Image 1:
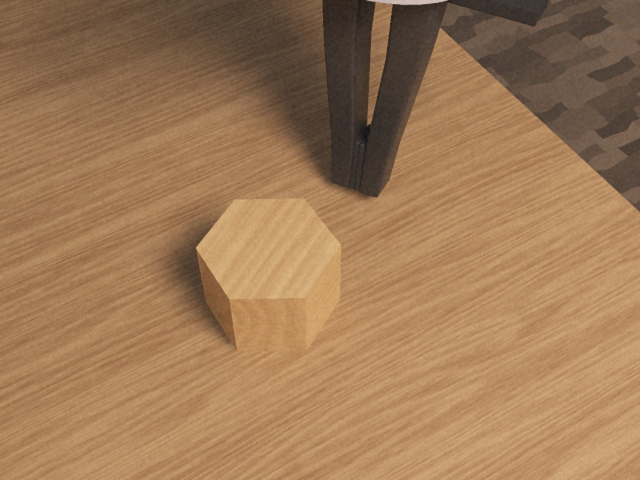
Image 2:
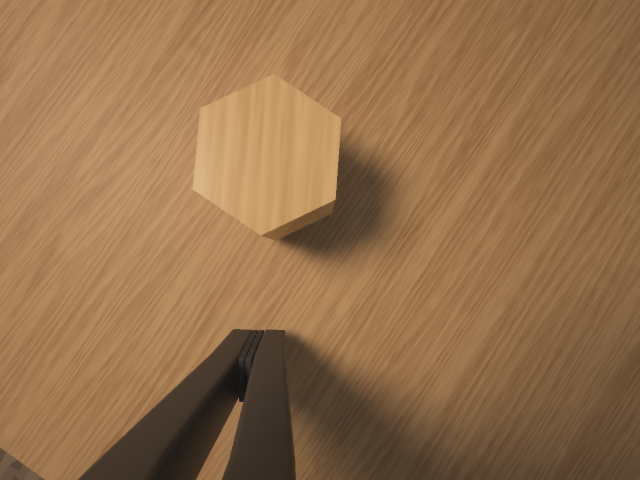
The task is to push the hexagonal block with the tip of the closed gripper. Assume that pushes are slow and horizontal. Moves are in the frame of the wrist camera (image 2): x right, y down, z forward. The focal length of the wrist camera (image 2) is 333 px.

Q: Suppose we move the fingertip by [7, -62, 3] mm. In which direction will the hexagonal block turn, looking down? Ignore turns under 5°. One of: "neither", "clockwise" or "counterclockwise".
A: neither

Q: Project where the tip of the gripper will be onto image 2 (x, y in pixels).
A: [275, 200]

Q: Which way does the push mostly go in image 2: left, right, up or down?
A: up

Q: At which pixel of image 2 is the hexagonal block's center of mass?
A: [274, 168]

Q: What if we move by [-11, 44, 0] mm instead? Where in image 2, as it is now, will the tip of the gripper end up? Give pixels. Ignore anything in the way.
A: [233, 453]
